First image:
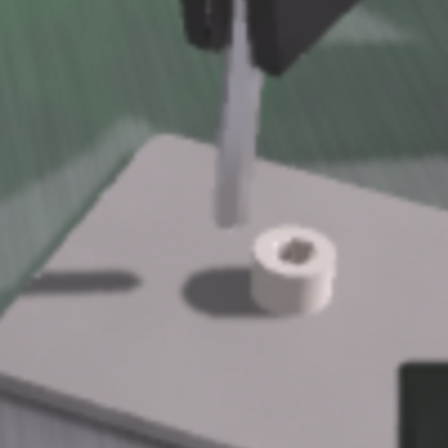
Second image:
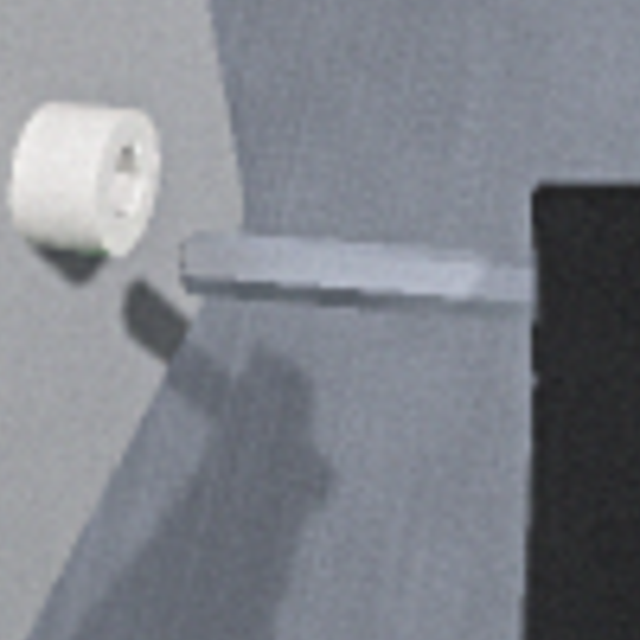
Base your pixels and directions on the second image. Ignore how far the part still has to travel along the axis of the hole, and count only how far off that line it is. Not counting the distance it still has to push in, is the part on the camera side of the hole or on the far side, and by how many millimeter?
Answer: On the far side, 7.9 mm.
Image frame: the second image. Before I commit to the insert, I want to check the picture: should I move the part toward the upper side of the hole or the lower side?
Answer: Move it toward the upper side in the picture.
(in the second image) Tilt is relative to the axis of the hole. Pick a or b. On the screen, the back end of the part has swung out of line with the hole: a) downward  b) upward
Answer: b
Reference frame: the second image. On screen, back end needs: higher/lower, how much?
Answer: Lower, 2°
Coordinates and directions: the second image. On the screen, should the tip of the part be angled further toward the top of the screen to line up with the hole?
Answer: Yes
